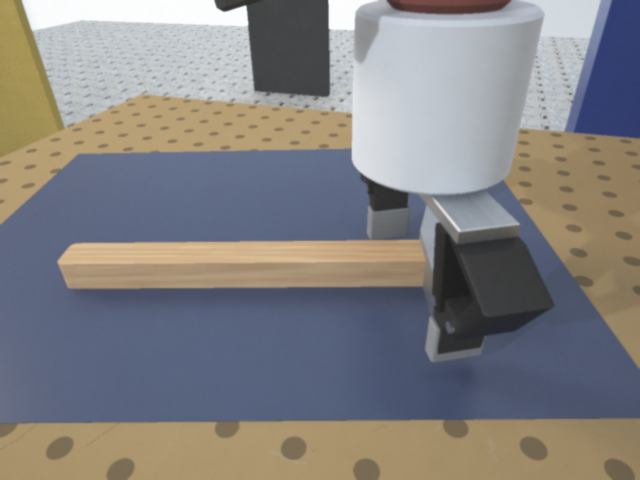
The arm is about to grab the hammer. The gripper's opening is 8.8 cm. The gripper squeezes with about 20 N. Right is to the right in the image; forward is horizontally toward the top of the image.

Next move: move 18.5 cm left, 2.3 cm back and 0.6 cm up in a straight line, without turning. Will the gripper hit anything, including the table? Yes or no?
Yes
